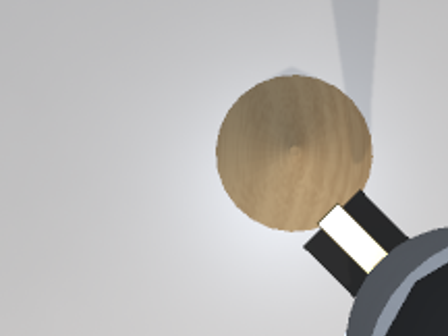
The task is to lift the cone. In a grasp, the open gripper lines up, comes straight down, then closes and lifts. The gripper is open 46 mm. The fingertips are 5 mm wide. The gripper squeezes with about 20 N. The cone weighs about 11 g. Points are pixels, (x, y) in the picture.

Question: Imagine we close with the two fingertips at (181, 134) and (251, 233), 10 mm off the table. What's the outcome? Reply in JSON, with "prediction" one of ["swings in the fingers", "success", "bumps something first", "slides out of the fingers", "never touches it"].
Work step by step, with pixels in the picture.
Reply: Way in: clear.
Between the pads: nothing. They close 9 mm short of it.
Answer: {"prediction": "never touches it"}
